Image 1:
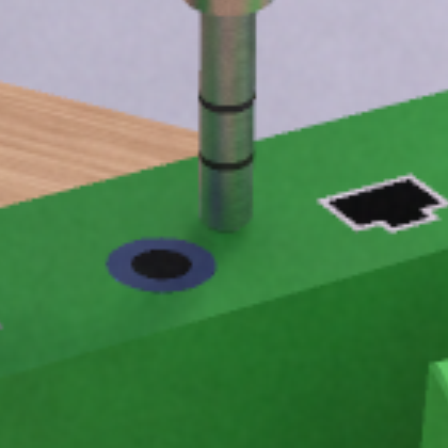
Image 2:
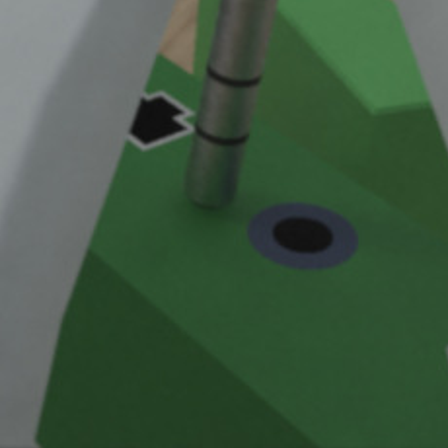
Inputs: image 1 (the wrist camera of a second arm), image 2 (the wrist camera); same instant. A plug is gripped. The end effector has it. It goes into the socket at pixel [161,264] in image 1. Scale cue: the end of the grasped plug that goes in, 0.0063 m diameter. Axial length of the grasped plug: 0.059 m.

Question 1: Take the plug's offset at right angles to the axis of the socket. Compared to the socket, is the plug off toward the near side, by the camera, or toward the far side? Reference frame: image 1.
Toward the far side, 10 mm.
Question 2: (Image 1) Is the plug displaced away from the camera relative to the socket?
Yes
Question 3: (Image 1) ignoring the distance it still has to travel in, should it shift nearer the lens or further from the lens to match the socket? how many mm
nearer the lens, 10 mm
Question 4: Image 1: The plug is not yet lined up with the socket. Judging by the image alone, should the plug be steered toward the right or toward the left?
Toward the left
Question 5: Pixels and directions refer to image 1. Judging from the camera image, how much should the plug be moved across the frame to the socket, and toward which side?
7 mm toward the left
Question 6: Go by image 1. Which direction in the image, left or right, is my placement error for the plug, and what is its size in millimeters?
Right, 7 mm
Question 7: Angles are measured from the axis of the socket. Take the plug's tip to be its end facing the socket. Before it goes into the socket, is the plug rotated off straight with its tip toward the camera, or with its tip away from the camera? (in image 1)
It's rotated with its tip away from the camera.
